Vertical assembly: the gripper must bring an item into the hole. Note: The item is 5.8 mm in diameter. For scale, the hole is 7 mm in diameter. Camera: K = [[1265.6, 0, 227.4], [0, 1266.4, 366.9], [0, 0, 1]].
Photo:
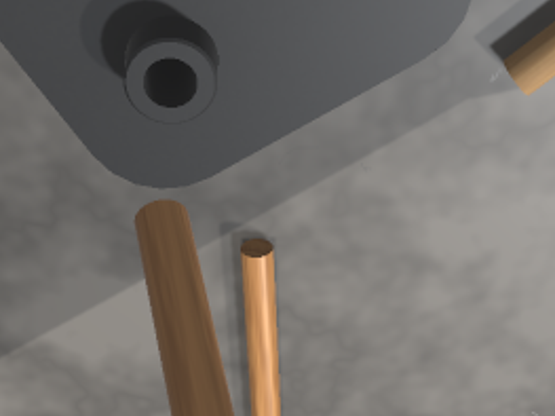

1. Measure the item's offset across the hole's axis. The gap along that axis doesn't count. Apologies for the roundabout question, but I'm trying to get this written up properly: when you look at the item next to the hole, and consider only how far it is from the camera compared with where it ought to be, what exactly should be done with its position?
Move it farther from the camera
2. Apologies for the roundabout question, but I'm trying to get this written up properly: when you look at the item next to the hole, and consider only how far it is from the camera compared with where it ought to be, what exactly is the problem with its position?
It's too close to the camera
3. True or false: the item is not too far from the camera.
True
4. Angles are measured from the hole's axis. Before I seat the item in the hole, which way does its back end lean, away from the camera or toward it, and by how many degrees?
Away from the camera, by 11.2 degrees.
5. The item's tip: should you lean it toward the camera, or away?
away
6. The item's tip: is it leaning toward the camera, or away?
toward
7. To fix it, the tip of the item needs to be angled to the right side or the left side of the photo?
It needs to be angled to the right side.
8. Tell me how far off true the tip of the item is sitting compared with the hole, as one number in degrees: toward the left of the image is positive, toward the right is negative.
11.1°
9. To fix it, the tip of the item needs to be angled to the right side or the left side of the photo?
It needs to be angled to the right side.
